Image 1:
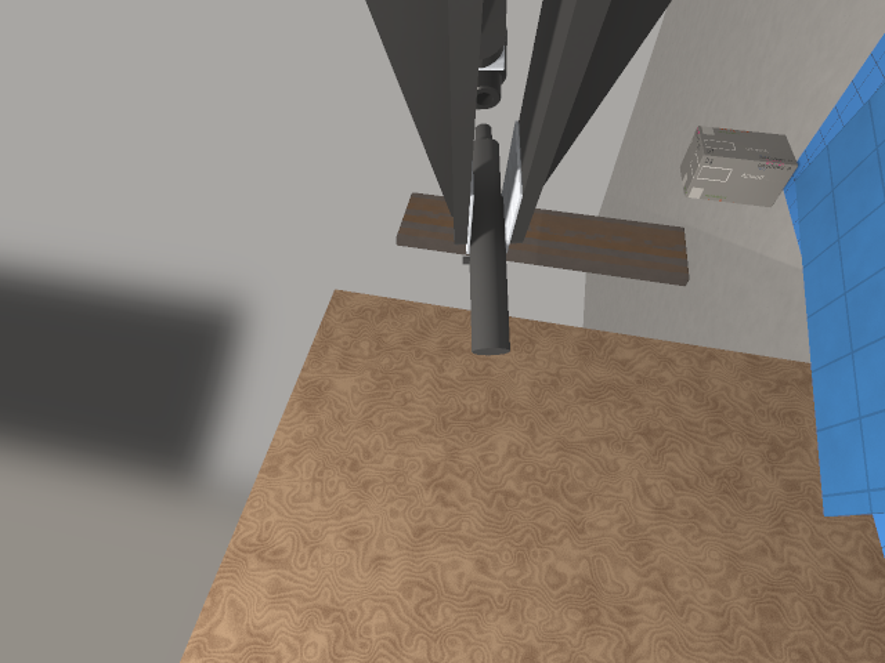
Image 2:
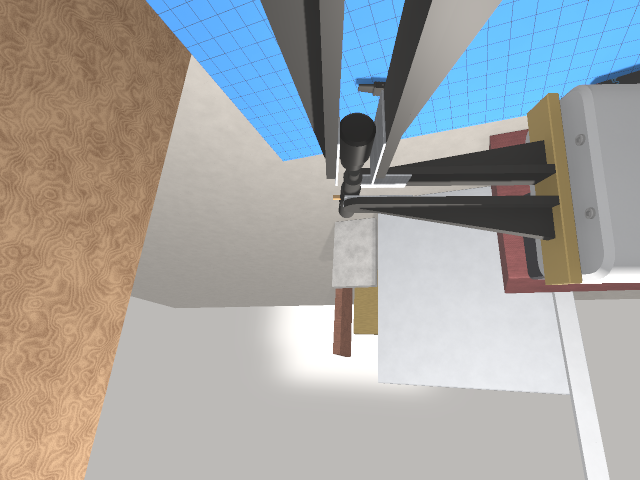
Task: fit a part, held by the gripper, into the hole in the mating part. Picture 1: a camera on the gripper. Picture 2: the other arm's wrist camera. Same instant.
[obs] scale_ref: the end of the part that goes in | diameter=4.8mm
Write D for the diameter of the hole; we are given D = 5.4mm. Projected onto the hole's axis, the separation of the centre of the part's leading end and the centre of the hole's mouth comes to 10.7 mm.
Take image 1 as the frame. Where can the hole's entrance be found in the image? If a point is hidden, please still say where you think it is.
(484, 99)
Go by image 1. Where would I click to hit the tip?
(483, 128)
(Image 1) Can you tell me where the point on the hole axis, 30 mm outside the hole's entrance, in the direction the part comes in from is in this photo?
(481, 193)
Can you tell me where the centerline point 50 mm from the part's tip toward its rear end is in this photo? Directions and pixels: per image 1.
(489, 297)
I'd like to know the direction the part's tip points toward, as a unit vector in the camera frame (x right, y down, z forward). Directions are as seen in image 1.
[-0.01, -0.97, 0.23]
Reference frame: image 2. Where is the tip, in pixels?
(354, 171)
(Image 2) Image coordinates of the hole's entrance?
(352, 160)
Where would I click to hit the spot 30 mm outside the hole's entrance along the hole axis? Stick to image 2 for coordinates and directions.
(348, 188)
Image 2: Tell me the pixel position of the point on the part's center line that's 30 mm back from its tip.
(350, 192)
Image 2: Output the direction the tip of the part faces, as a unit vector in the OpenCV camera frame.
[-0.02, -0.18, -0.98]
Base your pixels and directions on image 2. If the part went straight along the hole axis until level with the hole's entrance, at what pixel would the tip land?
(356, 160)
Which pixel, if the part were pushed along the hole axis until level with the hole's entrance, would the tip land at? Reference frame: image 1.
(484, 95)
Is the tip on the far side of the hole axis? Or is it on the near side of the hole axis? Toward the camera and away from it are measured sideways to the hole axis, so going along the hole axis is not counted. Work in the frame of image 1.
near side
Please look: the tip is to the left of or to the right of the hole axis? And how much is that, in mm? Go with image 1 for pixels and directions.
0.0 mm
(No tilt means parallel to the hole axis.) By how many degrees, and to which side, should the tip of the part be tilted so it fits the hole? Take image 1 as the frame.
3° to the right
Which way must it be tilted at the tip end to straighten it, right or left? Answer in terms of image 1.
right
